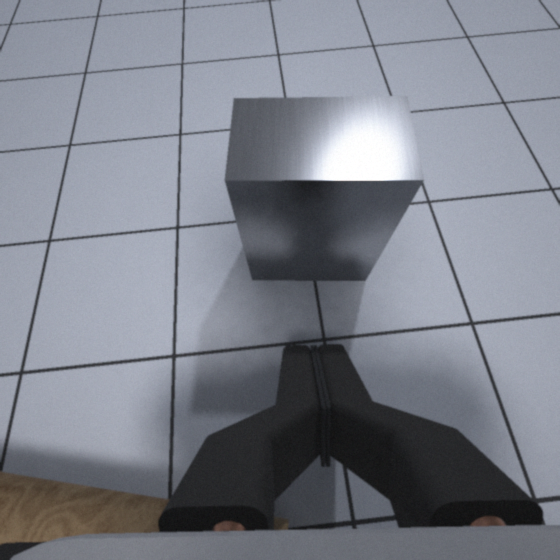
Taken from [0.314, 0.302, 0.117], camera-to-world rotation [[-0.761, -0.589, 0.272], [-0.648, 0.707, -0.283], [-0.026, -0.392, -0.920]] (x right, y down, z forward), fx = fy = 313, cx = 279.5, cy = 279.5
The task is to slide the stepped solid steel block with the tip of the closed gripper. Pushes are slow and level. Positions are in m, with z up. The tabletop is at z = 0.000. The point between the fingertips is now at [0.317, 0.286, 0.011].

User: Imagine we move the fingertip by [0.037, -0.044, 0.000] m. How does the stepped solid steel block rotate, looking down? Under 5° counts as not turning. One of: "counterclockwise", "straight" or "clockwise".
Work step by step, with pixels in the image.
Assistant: The push goes from [313, 368] to [308, 219].
In the image, it goes mostly up.
The center of mass is at [311, 195]. Projected to the push's height, it's at [309, 216].
The push's line passes through the center of mass.
Pushing up, through the center of mass, slides it with almost no turn.
Answer: straight
